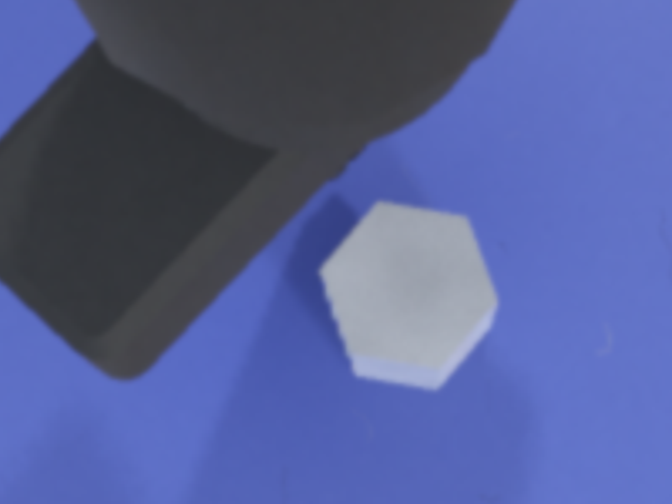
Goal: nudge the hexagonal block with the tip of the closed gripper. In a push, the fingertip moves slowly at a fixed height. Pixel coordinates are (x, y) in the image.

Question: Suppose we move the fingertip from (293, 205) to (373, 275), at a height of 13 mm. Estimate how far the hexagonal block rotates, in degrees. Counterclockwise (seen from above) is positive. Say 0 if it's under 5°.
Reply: 0
